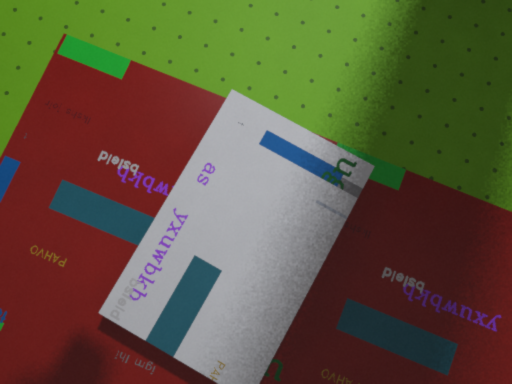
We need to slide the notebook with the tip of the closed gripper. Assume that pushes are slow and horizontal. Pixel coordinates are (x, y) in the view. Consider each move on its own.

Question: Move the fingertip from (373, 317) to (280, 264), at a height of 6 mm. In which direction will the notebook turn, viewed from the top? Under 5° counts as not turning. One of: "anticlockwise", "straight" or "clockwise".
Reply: straight

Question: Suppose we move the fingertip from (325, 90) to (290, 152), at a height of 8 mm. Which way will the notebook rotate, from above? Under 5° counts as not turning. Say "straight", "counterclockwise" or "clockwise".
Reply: straight

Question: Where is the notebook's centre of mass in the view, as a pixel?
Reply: (240, 238)

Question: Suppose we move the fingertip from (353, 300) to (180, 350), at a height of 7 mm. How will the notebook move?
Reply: It slides, and turns clockwise by about 30° (seen from above).

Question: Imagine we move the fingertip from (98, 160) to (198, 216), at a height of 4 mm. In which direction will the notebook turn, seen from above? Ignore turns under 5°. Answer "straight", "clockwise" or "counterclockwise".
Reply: straight

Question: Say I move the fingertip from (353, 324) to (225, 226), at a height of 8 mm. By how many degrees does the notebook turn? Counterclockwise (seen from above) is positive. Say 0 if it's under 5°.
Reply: 0

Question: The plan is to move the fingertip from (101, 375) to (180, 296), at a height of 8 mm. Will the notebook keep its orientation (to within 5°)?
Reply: Yes.

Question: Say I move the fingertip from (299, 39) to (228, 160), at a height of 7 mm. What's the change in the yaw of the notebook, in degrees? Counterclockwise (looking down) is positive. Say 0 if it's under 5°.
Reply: 8

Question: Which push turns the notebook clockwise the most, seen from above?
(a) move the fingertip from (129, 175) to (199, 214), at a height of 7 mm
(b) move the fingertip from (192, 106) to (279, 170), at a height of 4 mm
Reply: (b)

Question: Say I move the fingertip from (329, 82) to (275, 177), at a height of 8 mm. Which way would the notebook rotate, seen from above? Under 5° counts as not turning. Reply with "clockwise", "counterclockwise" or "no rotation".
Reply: no rotation
